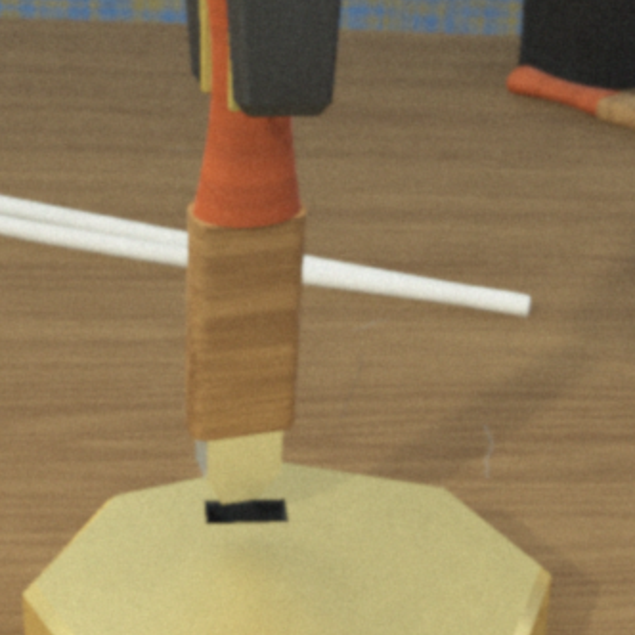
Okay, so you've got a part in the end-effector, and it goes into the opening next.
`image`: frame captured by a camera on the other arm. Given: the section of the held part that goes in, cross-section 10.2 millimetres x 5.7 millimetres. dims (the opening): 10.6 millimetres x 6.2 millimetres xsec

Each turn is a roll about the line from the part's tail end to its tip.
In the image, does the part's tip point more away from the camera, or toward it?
away
